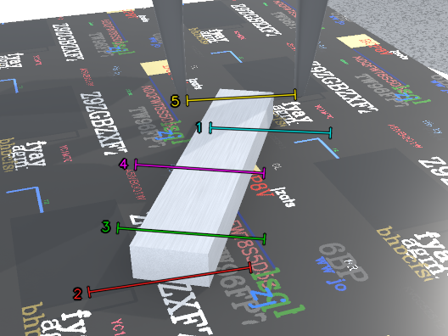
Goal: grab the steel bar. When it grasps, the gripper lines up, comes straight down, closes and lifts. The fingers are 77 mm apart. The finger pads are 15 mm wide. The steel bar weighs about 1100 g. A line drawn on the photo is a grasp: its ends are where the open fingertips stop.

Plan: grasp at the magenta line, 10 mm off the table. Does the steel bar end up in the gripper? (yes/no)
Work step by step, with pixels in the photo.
Open fingertips: (135, 164) and (263, 173)
Way in: clear.
The fingers overlap it by 9 mm from their tips.
Width at the pads: 38 mm
Once gripped, the pads press on it head-on.
Weight: about 1100 g
Center of mass: (215, 168), 2 mm horizontally from the middle of where it's gripped
The pads can hold that.
Answer: yes
